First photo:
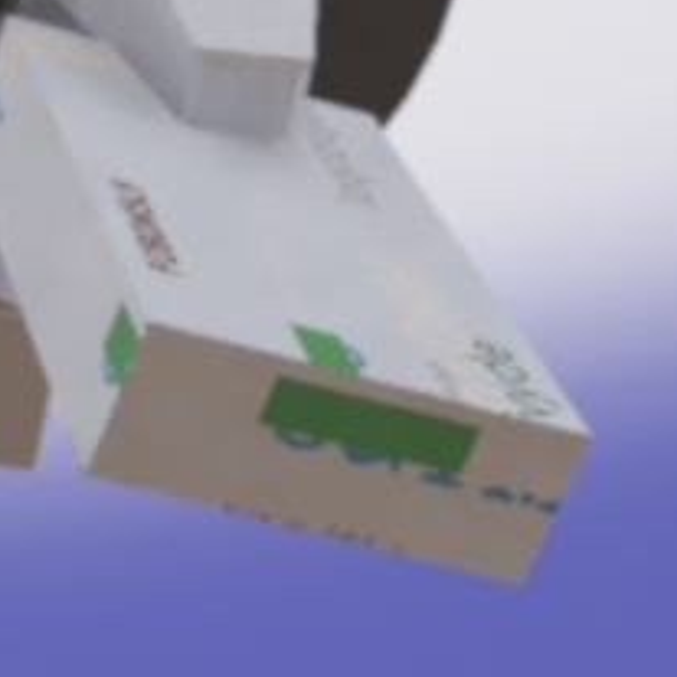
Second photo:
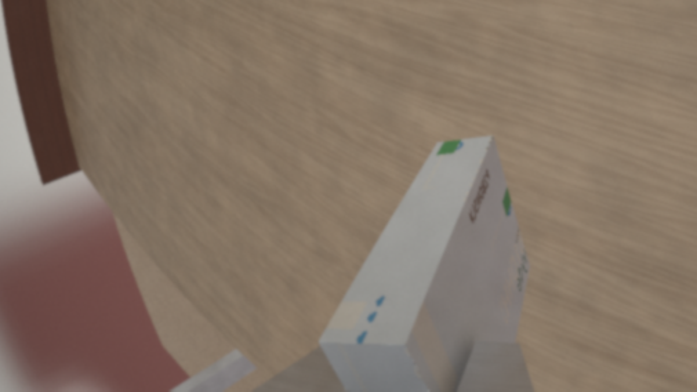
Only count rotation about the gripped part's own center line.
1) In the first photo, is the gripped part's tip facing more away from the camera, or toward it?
Toward
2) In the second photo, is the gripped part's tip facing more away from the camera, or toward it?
Away
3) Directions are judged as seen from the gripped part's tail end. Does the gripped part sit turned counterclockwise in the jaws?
Yes
